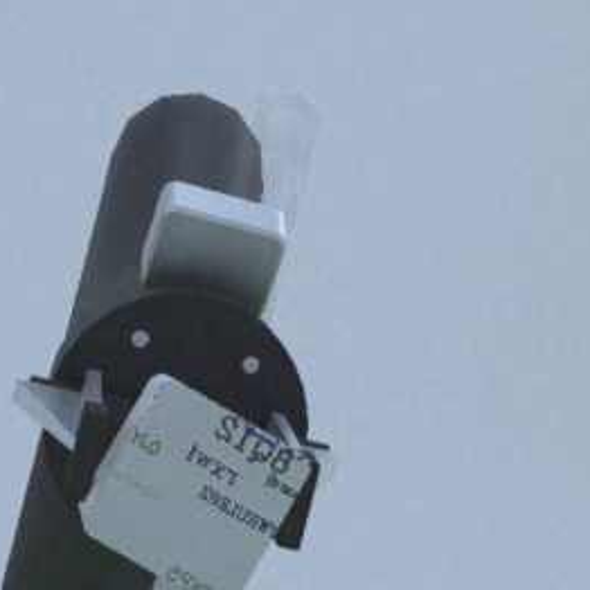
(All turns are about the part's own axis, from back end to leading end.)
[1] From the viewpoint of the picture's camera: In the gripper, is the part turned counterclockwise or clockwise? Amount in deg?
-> clockwise, 17°
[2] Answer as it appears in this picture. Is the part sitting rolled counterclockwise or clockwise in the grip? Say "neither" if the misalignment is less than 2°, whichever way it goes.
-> clockwise
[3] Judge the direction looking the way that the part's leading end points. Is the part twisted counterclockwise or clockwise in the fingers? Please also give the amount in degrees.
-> counterclockwise, 17°
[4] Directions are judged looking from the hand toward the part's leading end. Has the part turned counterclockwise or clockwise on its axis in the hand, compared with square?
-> counterclockwise
